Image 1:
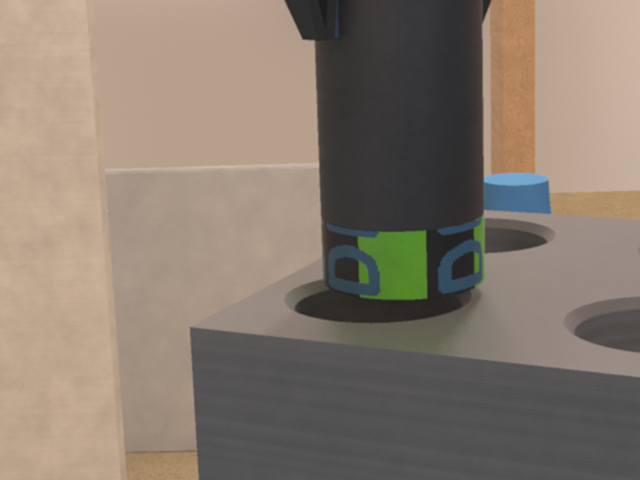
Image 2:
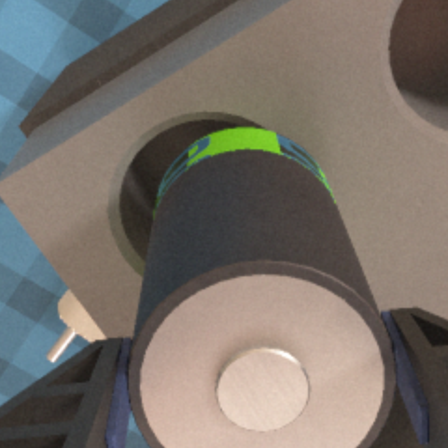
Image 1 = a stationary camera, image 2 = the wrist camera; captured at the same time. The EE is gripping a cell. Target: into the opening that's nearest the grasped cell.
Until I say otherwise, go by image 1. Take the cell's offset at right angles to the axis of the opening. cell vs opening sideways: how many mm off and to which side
5 mm, right
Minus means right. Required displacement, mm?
5 mm
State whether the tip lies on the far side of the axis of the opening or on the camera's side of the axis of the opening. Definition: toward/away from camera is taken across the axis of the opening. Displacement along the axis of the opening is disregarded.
Far side
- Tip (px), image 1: [403, 279]
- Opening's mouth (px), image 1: [377, 296]
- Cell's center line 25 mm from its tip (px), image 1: [400, 159]
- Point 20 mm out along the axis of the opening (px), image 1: [375, 199]
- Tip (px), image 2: [244, 213]
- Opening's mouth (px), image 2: [208, 209]
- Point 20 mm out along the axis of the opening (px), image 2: [208, 250]
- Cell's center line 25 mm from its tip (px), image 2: [249, 267]
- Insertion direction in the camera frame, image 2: [-0.02, -0.33, 0.94]
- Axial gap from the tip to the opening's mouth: 2 mm
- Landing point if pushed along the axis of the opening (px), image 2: [243, 208]
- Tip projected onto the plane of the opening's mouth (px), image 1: [403, 290]
